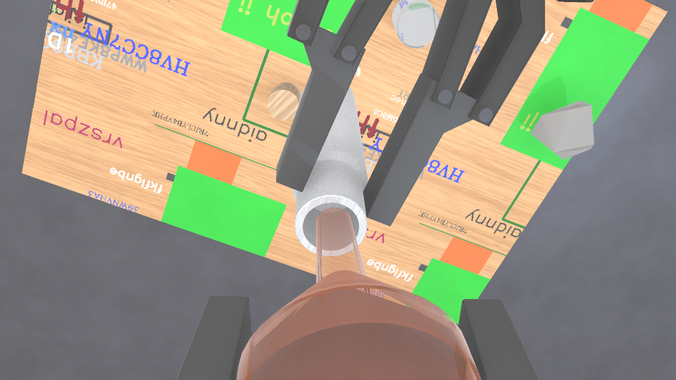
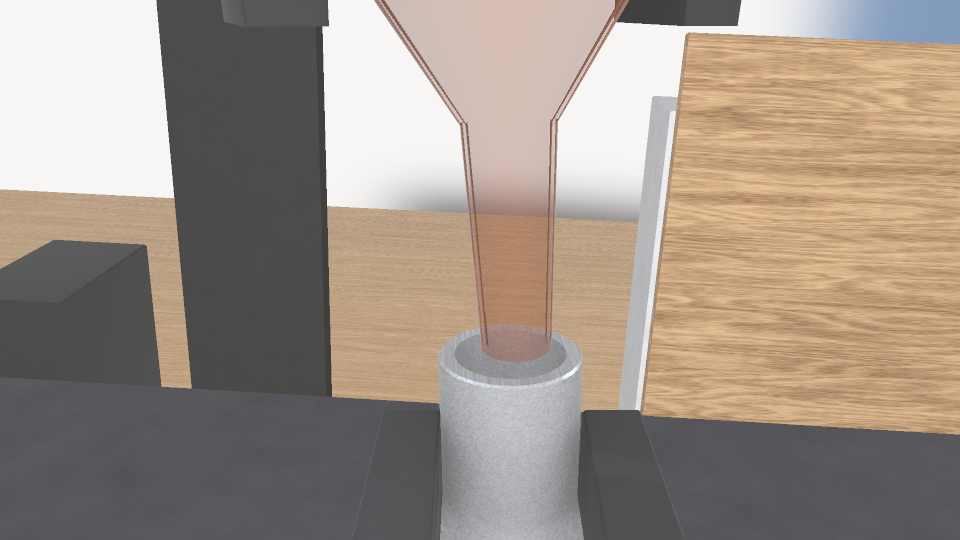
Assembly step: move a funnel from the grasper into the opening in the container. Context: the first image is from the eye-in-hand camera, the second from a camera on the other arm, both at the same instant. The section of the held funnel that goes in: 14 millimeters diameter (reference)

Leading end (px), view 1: (333, 222)
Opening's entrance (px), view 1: (331, 227)
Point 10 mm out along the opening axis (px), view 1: (331, 244)
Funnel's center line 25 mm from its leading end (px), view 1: (339, 268)
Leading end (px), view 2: (516, 345)
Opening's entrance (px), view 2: (510, 352)
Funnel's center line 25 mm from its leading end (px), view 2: (511, 194)
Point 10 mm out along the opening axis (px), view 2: (510, 296)
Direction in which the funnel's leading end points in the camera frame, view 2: [0.05, 0.93, 0.37]
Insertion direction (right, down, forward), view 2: [0.01, 0.94, 0.34]
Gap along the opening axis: 3.1 mm
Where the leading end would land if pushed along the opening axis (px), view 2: (516, 362)
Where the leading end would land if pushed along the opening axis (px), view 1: (333, 217)
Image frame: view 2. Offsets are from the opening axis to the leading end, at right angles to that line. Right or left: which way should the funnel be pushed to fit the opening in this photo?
It should be pushed to the left.
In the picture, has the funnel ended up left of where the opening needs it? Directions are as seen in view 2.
No
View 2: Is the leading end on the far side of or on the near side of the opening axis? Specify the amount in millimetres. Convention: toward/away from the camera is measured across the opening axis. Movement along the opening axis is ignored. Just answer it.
3.7 mm to the near side
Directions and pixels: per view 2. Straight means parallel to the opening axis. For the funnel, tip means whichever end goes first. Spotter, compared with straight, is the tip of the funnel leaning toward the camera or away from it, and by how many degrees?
Away from the camera, 2°
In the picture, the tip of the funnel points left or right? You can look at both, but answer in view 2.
right
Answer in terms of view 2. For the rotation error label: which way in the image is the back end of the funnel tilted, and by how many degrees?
Left, 2°
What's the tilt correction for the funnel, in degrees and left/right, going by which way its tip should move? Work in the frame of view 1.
3° right
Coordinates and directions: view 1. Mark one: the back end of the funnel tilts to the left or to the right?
right
